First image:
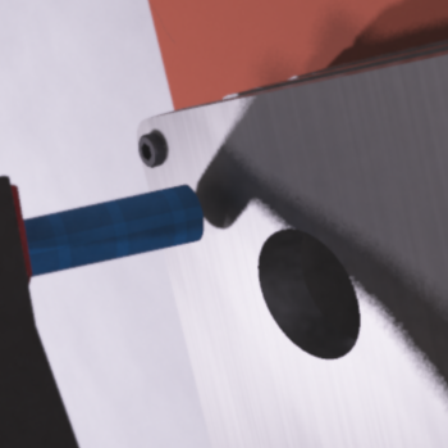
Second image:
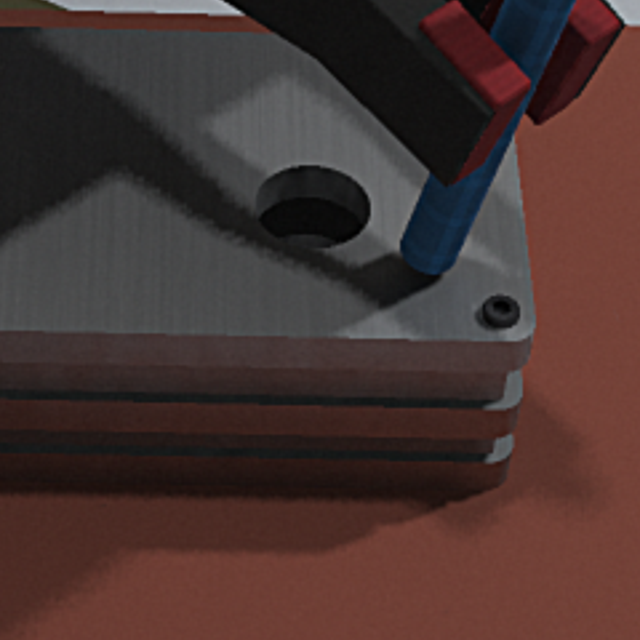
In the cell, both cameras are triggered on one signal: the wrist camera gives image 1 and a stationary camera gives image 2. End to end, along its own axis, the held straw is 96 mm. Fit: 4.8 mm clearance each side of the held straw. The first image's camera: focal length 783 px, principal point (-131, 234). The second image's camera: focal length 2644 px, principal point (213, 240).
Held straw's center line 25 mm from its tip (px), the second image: (474, 147)
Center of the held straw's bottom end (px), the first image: (190, 212)
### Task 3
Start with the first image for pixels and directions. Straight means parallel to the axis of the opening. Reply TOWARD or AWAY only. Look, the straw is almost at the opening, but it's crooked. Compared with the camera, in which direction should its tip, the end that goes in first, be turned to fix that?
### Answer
AWAY
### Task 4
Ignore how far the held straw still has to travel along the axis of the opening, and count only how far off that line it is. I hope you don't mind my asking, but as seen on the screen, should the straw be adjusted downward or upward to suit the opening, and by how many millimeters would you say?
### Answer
Downward, 16.4 mm
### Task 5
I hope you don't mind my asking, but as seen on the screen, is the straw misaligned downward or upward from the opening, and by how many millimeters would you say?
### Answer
Upward, 16.4 mm
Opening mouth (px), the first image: (305, 294)
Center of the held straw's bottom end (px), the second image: (427, 251)
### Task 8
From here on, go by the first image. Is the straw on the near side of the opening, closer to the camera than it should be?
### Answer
No
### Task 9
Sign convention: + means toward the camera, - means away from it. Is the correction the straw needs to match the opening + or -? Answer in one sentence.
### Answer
The correction is +.
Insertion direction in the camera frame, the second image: [-0.04, 0.69, 0.72]
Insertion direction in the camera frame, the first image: [0.95, -0.27, 0.16]
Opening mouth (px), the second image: (312, 206)
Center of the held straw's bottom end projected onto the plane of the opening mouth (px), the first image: (208, 207)
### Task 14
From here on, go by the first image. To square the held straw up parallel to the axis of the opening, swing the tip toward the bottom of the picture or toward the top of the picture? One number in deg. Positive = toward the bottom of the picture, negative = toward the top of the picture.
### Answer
-6
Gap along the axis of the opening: 3.1 mm
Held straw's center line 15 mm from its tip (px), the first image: (98, 232)
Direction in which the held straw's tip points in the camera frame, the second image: [-0.22, 0.63, 0.74]
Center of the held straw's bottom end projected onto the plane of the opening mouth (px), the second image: (425, 264)
